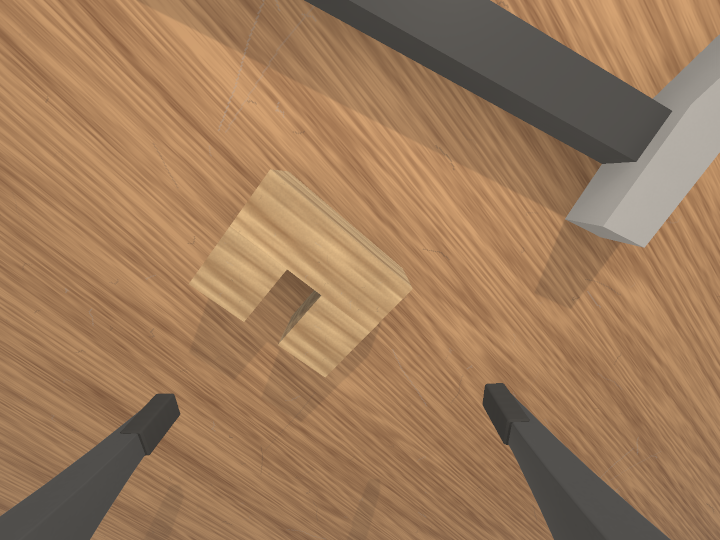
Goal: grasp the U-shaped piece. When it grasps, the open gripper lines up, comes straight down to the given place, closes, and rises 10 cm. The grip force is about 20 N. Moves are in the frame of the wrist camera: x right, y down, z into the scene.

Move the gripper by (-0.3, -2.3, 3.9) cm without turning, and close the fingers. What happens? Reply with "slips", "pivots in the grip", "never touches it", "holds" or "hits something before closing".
holds
